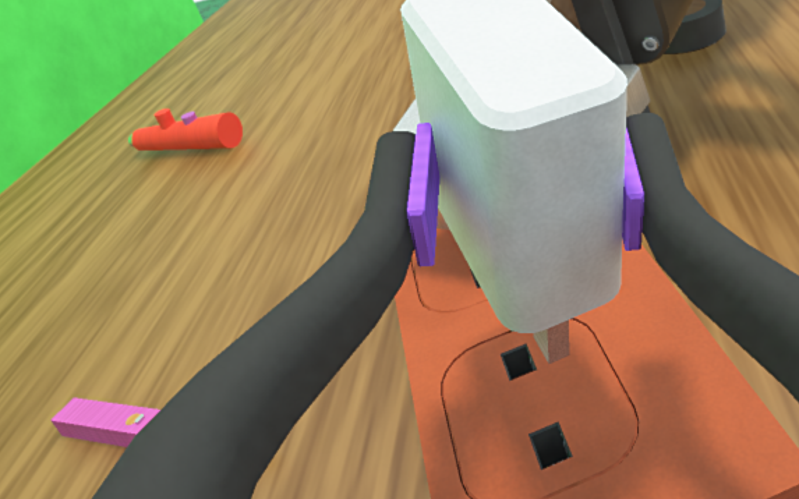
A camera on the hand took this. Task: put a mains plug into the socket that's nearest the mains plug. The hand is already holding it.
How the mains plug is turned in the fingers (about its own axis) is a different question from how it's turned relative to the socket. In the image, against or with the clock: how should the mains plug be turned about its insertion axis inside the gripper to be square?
with the clock
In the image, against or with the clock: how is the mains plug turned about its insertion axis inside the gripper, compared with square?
against the clock
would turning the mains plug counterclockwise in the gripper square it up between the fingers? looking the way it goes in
no
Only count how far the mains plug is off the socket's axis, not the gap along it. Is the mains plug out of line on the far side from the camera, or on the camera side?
On the far side from the camera, 6.0 mm.
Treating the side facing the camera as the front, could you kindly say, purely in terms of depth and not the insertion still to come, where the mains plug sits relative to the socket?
Behind it
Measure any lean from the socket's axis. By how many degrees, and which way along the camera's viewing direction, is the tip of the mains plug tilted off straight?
12.4° away from the camera
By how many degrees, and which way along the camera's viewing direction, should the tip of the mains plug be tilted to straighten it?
12.4° toward the camera
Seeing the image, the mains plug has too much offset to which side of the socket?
The right
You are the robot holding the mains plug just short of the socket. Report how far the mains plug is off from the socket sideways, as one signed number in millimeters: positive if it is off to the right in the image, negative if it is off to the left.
+4.2 mm
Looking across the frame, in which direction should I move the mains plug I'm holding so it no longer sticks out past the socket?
To the left.
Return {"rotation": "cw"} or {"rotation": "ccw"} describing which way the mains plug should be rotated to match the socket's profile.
{"rotation": "cw"}
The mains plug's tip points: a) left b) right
a
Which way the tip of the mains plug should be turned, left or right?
It should be turned to the right.
